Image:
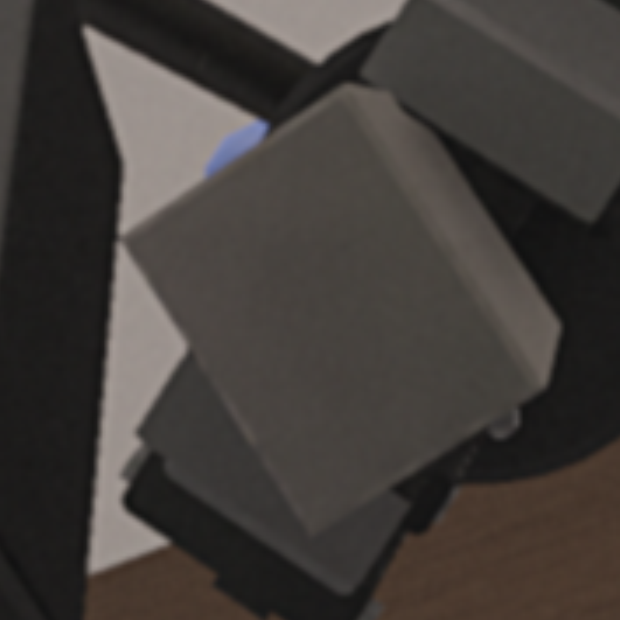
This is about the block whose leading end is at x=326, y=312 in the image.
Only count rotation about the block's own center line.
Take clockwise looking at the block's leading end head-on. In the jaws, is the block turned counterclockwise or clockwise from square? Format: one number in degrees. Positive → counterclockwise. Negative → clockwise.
-23.9
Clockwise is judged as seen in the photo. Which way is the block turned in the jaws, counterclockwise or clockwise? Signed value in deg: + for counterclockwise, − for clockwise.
-23.9
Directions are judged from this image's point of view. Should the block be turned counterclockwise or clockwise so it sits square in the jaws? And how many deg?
Counterclockwise, 23.9°
